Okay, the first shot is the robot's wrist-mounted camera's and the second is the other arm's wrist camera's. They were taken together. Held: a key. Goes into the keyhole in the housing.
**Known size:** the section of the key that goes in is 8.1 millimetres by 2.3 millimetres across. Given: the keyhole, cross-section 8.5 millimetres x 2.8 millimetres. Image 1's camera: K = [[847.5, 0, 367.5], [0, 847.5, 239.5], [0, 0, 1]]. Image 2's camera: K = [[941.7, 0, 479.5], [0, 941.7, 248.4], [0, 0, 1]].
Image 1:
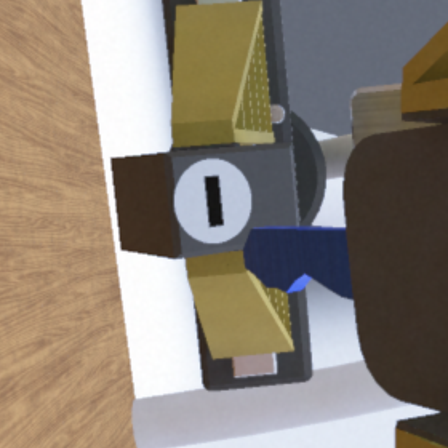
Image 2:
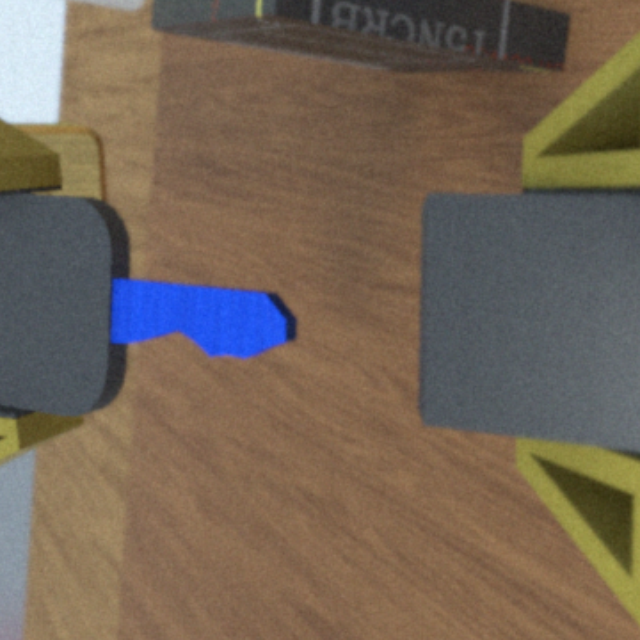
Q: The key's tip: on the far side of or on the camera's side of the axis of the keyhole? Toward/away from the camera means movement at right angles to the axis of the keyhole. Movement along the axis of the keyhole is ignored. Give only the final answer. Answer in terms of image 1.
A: Camera's side

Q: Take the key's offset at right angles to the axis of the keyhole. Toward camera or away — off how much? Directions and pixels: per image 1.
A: 7.8 mm toward the camera.

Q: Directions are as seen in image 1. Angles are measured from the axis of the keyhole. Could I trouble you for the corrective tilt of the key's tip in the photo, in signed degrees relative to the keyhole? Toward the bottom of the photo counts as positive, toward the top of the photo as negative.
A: -2°

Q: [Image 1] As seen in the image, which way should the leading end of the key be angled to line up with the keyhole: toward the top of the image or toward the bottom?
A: top

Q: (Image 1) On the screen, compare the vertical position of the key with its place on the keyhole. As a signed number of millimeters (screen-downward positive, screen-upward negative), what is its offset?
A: +7.9 mm

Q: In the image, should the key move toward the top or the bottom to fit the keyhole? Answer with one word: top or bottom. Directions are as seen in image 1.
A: top
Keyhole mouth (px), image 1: (213, 201)
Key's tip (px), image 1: (251, 257)
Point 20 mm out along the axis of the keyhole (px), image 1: (273, 202)
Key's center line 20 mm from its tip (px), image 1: (334, 262)
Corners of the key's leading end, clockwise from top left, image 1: (242, 249), (257, 247), (259, 264), (244, 267)
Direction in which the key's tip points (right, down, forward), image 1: [-0.59, -0.02, 0.81]
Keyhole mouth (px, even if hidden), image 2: (497, 293)
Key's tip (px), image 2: (291, 330)
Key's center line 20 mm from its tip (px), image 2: (153, 314)
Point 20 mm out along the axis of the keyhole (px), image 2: (313, 283)
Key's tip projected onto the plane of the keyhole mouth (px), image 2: (530, 349)
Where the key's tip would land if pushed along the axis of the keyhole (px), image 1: (166, 246)
